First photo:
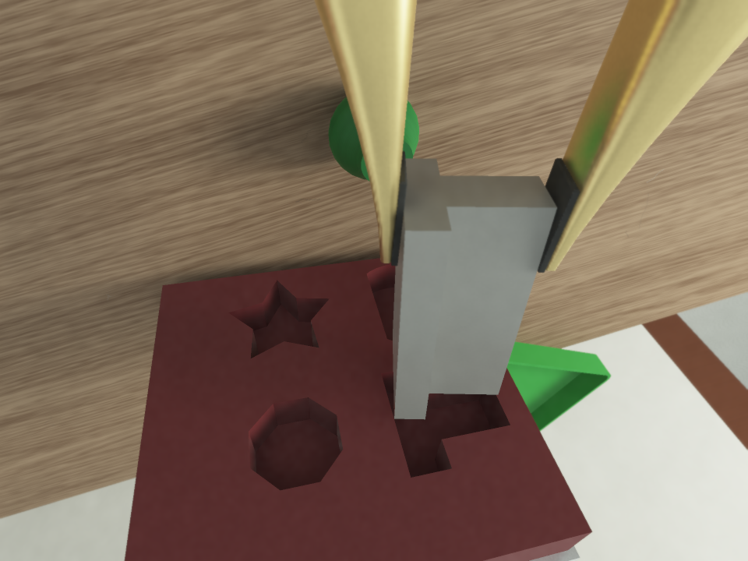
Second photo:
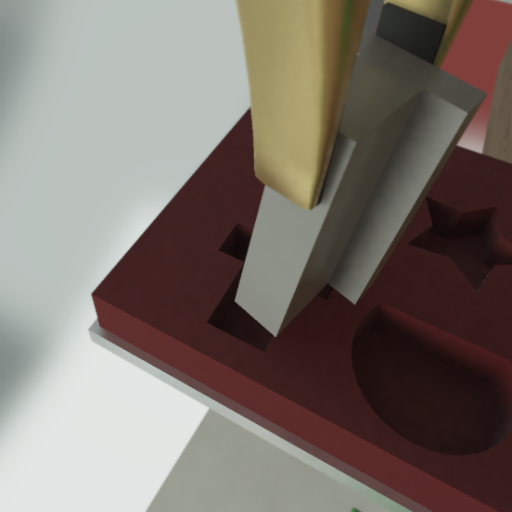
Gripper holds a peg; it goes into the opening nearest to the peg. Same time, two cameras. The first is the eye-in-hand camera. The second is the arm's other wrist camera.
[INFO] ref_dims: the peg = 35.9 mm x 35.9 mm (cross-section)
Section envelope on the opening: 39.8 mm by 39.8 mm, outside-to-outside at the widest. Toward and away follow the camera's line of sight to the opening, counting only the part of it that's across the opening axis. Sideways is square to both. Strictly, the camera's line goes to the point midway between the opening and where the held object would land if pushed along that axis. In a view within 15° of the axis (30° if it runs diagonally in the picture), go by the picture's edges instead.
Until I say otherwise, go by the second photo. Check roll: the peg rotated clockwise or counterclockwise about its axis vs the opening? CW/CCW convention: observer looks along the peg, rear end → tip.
clockwise
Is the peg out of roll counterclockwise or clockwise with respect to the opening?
clockwise
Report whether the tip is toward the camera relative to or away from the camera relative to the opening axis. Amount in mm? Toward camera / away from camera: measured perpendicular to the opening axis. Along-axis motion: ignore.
toward, 2.2 mm
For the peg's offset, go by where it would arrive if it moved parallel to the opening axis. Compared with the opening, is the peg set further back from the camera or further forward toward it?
Further forward
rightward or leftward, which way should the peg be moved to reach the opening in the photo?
leftward
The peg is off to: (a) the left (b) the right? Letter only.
b
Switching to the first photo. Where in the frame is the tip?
(443, 375)
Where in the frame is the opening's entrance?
(447, 410)
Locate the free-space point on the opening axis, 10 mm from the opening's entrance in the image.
(452, 396)
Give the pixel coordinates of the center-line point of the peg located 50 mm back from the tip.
(461, 266)
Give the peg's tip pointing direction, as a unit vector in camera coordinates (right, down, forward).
[0.01, 0.76, 0.65]
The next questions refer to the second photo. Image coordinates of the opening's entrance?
(263, 287)
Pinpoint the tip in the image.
(292, 282)
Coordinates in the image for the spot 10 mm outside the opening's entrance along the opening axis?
(266, 269)
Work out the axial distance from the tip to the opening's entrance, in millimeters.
9.6 mm
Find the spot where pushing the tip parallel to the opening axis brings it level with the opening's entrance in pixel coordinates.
(288, 298)
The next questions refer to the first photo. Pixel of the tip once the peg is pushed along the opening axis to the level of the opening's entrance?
(439, 389)
